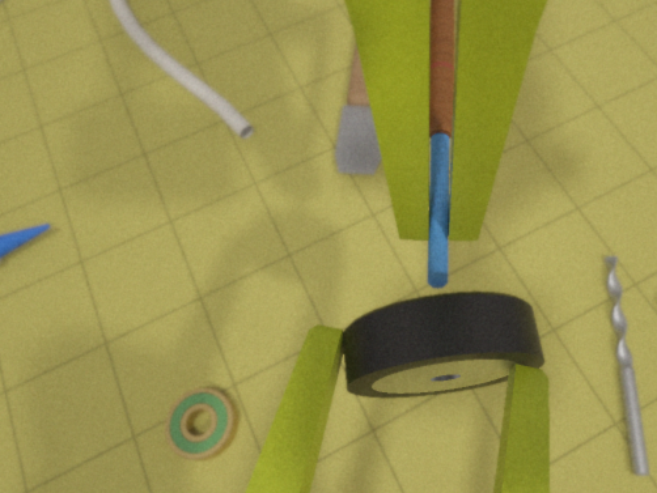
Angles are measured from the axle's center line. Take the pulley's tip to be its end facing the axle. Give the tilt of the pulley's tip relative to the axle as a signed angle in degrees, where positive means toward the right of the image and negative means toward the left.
-9.4°
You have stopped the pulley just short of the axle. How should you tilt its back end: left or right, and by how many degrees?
Left, 9.4°
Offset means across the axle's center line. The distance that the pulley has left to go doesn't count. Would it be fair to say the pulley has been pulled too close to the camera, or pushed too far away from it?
pulled
